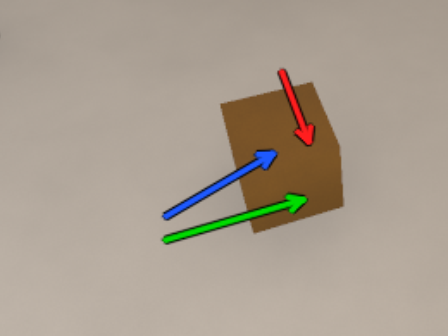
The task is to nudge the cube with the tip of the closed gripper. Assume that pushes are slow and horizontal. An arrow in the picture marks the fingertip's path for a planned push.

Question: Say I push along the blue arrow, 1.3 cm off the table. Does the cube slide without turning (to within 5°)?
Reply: No
